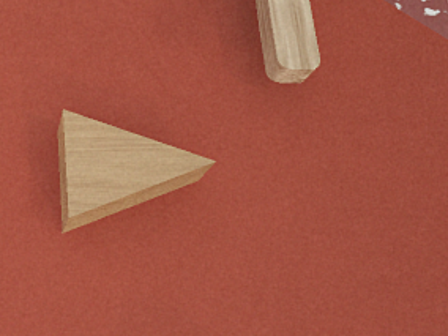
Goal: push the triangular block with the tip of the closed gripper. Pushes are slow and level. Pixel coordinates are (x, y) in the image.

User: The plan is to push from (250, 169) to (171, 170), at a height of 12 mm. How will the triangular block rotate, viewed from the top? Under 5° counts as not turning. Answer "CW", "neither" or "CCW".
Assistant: neither
